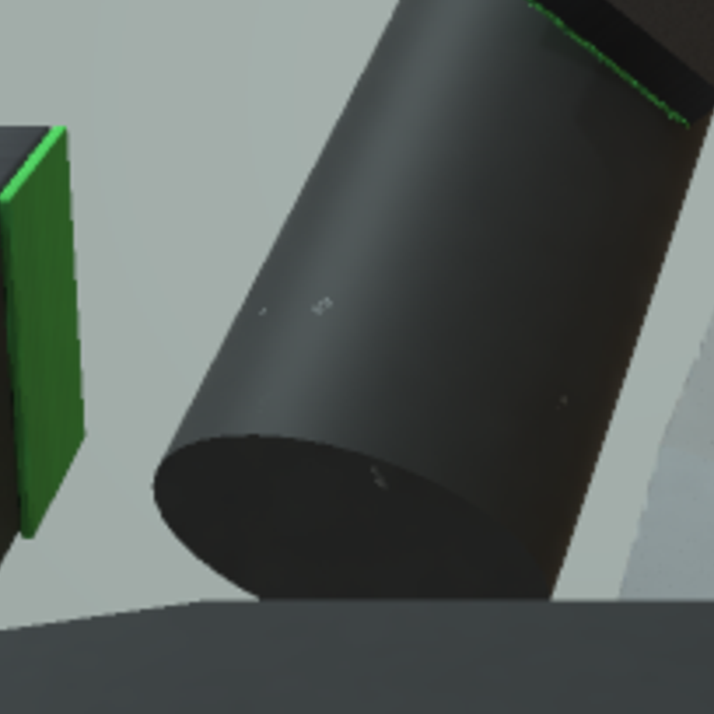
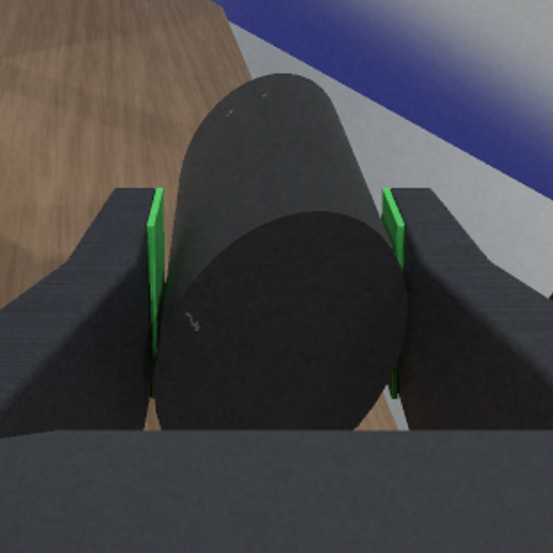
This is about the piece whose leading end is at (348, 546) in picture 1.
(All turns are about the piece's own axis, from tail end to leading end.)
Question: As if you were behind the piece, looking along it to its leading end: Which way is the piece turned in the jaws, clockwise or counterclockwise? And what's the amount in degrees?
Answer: Clockwise, 31°
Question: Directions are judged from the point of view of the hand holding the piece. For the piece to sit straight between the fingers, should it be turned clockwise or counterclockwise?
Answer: Counterclockwise
